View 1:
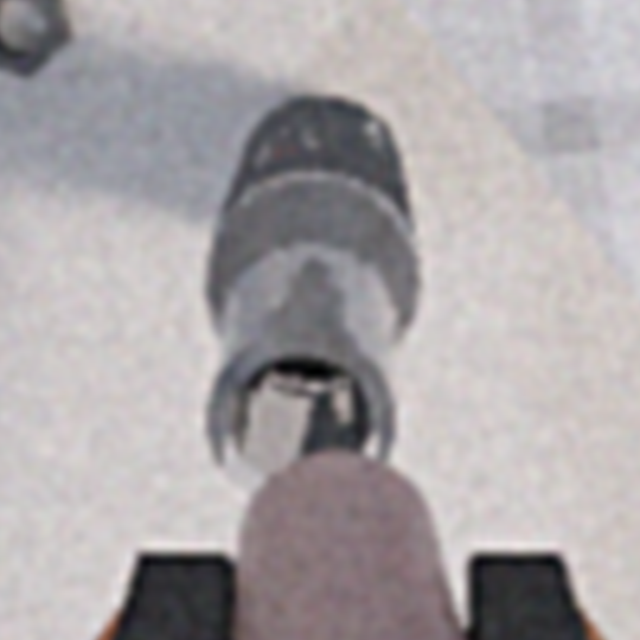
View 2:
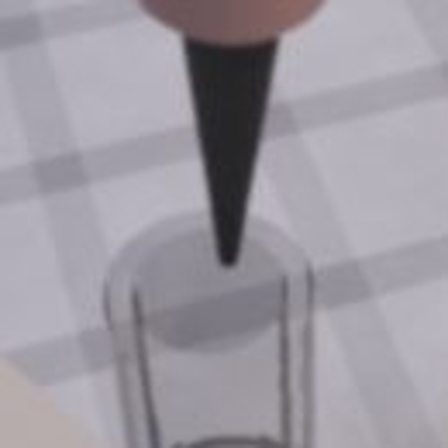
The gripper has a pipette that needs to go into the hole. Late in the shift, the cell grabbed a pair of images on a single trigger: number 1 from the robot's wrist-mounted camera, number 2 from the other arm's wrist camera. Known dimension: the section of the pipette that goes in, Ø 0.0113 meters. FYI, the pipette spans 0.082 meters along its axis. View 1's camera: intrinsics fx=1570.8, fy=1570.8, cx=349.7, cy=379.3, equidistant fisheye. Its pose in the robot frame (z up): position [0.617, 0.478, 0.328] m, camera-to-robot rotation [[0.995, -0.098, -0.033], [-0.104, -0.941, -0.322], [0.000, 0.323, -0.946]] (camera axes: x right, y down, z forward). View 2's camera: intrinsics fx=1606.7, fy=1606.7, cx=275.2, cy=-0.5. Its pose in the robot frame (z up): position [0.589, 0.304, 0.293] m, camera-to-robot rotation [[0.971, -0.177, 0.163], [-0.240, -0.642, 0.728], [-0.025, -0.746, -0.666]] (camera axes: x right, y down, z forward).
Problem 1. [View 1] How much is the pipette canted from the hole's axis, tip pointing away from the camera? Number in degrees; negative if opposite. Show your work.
Tip at (322, 395)
50 mm back along its center line: (342, 583)
If it were straight, that would be at (313, 581)
The difference has a component of 0.4 px away from the camera
At about 9.99 px/mm, that's 0.4 / 9.99 = 0.0 mm
Its tail end leans asin(0.0 / 50) = 0° that way
Answer: 0
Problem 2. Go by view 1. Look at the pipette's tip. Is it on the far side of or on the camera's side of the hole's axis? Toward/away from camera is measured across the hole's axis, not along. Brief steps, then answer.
View 1: tip at (322, 395), hole at (300, 422)
View 2: tip at (228, 260), hole at (208, 289)
Let g be the gap along the axis, d the offset away from view 1's camera, and s the offset to the right in view 1
s ≈ 2.3 mm
In view 1 it looks -3.4 mm out along the axis: 0.35 g + 0.94 d - 0.02 s = -3.4
In view 2 it looks 3.0 mm out along the axis: 0.62 g - 0.79 d - 0.02 s = 3.0
Solving: g = 0.2 mm, d = -3.7 mm
Answer: Camera's side
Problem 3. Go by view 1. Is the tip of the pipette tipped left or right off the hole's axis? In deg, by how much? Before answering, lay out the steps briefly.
Tip at (322, 395)
50 mm back along its center line: (342, 583)
If it were straight, that would be at (313, 581)
The difference has a component of 29.0 px right
At about 11.17 px/mm, that's 29.0 / 11.17 = 2.6 mm
Its tail end leans asin(2.6 / 50) = 3° that way, so its tip points left
Answer: Left, 3 deg
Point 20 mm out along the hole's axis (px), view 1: (295, 487)
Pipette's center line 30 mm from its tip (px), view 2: (230, 66)
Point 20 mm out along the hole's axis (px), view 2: (198, 165)
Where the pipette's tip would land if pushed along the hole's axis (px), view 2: (228, 261)
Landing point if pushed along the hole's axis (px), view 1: (322, 394)
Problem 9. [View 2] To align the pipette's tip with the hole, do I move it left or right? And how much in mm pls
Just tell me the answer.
Left, 2.4 mm
